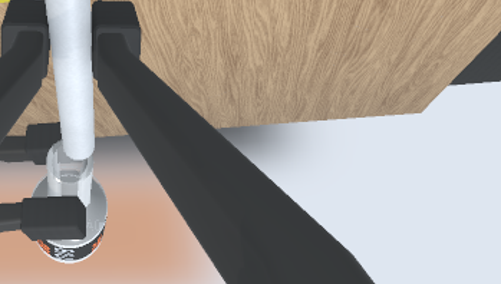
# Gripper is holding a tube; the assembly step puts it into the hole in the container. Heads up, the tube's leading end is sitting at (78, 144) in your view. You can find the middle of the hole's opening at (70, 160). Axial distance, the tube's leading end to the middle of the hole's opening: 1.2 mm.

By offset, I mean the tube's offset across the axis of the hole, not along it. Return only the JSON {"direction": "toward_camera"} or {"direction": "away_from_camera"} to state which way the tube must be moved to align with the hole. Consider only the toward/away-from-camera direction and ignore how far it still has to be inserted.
{"direction": "toward_camera"}
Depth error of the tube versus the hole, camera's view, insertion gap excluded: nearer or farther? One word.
farther
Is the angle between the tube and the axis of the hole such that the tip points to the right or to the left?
right
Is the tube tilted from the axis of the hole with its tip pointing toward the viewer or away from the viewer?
toward
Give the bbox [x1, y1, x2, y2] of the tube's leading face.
[63, 130, 94, 160]
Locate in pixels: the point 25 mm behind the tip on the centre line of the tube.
(75, 103)
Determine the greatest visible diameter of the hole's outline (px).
35
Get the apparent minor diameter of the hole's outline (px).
34
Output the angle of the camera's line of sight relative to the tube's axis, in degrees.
24
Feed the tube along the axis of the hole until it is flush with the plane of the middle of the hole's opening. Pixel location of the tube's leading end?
(78, 146)
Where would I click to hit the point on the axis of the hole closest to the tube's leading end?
(70, 159)
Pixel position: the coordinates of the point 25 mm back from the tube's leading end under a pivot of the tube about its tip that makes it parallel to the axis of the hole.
(80, 107)
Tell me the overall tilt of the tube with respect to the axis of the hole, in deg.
4
